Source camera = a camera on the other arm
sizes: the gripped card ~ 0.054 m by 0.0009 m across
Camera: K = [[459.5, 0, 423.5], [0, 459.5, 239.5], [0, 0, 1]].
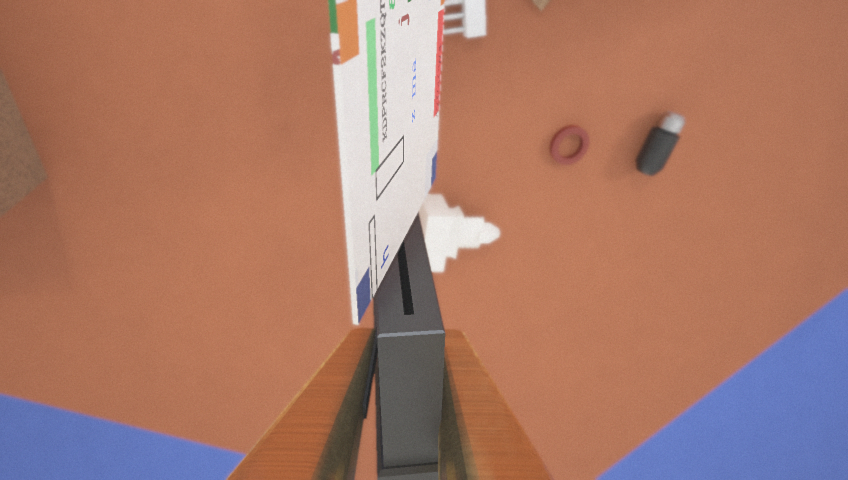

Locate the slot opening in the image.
(399, 236)

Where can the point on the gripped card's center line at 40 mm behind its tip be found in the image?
(405, 24)

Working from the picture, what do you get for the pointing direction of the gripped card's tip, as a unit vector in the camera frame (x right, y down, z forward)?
[-0.03, 0.83, 0.56]

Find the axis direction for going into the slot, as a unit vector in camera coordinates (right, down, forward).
[-0.01, 0.86, 0.51]

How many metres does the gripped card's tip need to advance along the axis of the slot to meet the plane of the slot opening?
0.0048 m

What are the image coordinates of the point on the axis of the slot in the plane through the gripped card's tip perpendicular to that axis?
(399, 217)

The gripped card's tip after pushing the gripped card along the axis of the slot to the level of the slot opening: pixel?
(404, 254)

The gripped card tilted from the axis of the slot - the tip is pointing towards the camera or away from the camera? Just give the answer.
Away

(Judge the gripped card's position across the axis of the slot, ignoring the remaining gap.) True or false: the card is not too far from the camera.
True

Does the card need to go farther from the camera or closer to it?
Farther from the camera, by 7.7 mm.

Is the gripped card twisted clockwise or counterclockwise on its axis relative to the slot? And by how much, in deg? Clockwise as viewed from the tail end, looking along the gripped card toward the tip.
Clockwise, 21 degrees

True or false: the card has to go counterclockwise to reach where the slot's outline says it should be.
True.
